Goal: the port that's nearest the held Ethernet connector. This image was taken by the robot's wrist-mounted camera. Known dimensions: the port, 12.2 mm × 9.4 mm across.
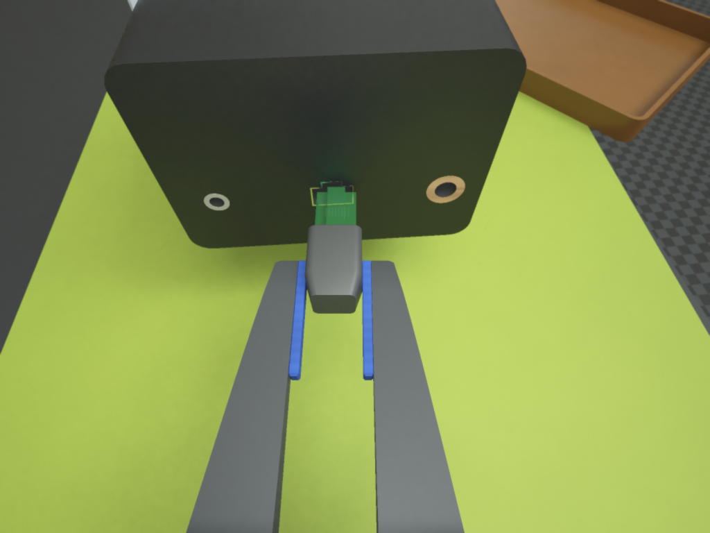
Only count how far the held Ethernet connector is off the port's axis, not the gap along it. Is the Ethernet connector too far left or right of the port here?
right

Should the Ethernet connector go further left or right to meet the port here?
left

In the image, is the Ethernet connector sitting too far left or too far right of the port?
Right

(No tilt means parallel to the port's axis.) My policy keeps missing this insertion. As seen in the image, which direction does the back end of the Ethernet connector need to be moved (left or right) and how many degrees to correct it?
Right, 4.1 degrees

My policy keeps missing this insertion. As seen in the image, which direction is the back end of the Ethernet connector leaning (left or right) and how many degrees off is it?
Left, 4.1 degrees
